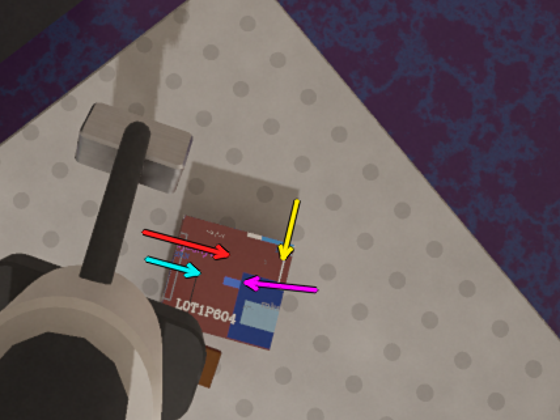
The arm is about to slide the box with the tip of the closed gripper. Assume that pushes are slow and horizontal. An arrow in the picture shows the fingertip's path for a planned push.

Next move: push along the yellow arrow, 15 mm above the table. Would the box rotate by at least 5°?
Yes.
